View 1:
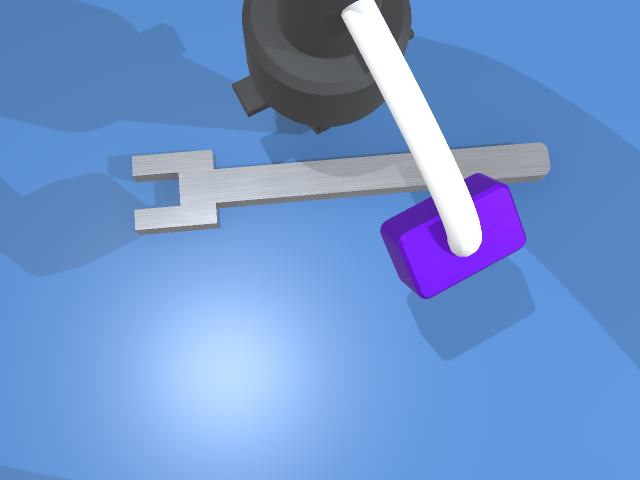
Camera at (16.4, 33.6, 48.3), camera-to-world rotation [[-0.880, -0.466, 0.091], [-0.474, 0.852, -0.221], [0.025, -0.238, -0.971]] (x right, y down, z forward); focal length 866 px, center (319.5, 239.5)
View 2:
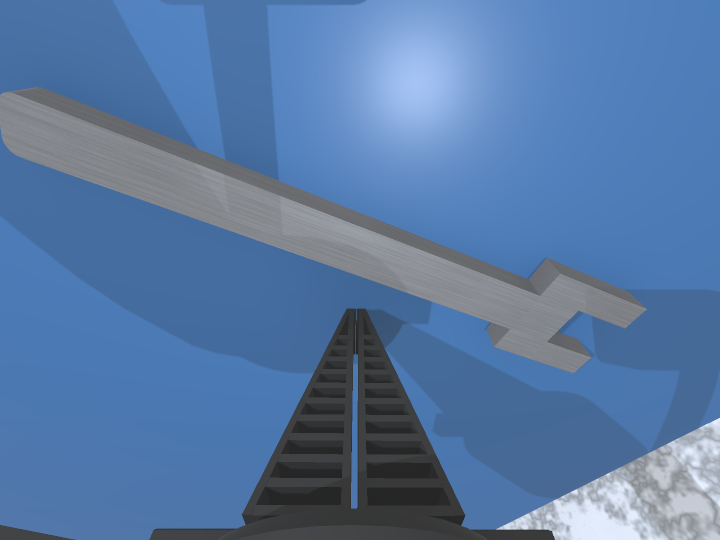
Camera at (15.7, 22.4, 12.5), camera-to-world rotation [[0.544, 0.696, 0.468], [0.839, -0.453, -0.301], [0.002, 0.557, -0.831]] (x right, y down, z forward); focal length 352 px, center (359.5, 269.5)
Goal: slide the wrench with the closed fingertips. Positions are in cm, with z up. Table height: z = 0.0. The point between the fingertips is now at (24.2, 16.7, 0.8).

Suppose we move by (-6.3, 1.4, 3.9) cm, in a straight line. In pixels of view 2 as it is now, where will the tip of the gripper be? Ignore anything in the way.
(265, 239)

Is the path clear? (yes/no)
yes

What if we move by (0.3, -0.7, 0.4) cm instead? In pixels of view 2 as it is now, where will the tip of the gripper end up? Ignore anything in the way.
(346, 334)

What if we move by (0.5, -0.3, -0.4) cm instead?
(356, 319)
